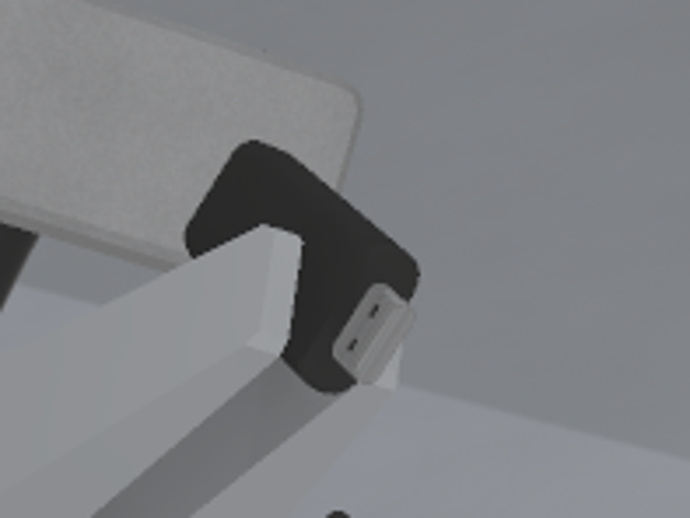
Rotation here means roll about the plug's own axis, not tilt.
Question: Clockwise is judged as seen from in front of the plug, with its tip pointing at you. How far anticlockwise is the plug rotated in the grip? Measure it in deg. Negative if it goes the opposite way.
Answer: -12
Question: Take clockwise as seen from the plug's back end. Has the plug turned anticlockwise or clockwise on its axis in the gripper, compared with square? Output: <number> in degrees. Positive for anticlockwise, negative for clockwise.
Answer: 12
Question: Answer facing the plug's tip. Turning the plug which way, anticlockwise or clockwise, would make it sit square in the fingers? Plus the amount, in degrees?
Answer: anticlockwise, 12°
